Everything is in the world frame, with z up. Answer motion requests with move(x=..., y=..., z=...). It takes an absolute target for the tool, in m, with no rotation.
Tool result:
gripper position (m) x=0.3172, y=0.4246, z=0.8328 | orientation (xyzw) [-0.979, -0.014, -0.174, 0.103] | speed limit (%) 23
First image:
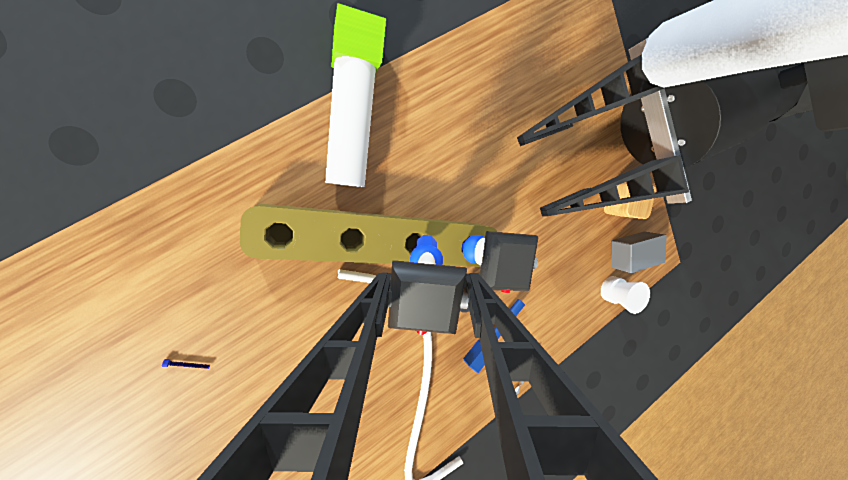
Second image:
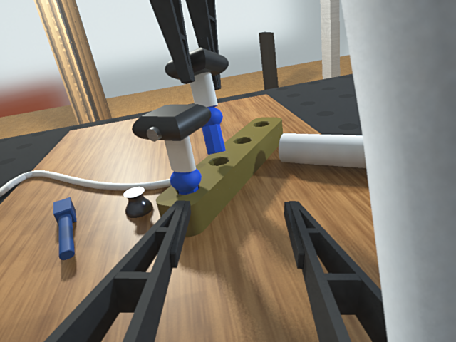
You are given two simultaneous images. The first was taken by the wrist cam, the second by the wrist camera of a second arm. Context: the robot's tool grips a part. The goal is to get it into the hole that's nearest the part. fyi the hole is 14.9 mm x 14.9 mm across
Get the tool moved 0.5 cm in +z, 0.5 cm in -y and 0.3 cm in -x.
move(x=0.3142, y=0.4196, z=0.8378)
